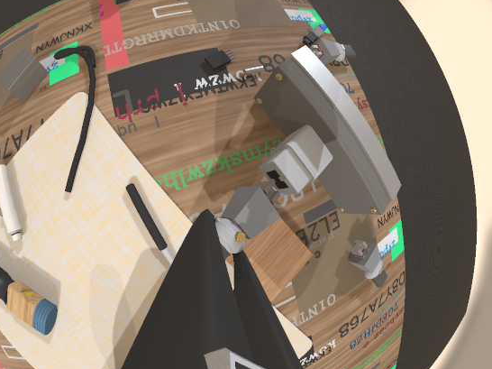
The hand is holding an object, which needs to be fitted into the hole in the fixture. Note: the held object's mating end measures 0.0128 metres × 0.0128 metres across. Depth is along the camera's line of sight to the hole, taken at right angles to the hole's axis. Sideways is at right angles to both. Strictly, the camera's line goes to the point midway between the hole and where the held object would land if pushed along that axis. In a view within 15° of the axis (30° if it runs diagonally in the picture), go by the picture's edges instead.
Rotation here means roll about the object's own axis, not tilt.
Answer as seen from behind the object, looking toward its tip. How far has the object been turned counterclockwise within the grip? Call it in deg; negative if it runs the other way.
0
